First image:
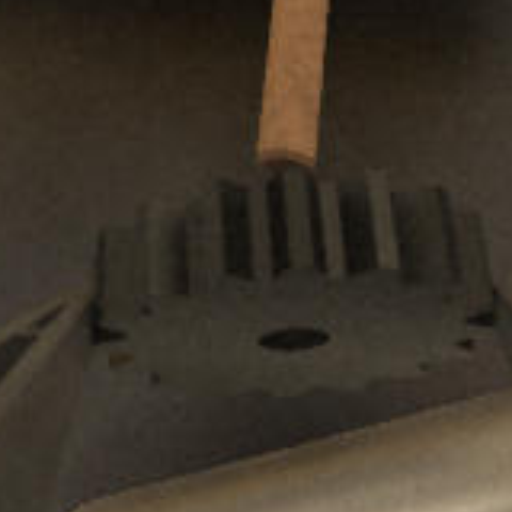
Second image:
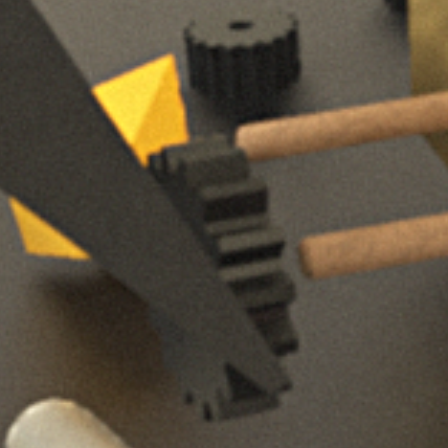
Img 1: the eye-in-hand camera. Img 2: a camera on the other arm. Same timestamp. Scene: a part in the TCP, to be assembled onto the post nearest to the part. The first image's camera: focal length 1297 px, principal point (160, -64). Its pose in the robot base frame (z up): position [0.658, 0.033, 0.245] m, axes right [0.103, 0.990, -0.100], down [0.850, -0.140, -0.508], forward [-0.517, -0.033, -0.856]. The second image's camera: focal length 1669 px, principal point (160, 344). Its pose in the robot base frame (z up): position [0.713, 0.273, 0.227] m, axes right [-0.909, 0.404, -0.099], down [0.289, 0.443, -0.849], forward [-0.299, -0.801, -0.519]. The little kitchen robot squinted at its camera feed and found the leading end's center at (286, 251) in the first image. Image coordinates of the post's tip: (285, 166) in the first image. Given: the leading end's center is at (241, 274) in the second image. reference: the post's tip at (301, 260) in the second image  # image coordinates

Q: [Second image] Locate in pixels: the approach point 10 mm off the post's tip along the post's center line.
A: (247, 270)
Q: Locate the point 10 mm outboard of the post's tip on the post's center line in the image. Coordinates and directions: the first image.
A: (278, 241)
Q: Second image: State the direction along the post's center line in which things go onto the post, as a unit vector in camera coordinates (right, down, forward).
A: [0.98, -0.18, 0.10]
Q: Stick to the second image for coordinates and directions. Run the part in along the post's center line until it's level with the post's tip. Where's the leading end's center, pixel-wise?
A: (303, 263)
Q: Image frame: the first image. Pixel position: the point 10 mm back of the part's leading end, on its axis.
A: (292, 329)
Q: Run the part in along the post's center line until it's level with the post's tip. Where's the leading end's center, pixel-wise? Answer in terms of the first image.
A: (293, 167)
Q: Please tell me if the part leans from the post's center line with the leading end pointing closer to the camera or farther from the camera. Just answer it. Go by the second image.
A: farther
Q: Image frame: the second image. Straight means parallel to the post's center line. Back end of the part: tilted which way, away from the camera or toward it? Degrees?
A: Toward the camera, 10.8°
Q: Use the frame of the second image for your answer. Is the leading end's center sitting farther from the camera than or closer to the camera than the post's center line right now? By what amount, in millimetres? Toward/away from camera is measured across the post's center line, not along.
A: closer, 0.9 mm
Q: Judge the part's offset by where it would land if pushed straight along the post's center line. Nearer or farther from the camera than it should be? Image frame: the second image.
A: nearer
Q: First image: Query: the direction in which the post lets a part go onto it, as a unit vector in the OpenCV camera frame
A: [0.14, -0.86, 0.49]
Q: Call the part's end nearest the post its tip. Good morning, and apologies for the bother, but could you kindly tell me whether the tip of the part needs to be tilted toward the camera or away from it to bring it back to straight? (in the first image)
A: Toward
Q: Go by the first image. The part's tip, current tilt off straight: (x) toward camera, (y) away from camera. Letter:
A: y
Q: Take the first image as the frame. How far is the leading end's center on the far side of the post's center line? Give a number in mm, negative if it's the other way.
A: 0.0
